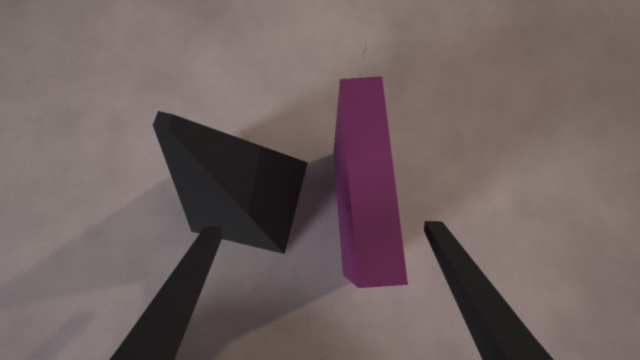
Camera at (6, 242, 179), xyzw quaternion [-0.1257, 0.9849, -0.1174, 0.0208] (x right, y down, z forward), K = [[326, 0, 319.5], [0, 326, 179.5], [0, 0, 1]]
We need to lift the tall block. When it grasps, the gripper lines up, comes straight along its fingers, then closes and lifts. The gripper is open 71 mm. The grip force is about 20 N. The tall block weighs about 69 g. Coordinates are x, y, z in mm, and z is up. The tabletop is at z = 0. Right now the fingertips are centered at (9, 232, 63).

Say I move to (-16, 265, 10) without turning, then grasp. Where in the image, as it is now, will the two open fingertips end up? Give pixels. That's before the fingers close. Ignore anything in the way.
(284, 319) and (432, 316)

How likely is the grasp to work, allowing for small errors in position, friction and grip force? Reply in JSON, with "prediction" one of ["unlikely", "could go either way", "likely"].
{"prediction": "unlikely"}
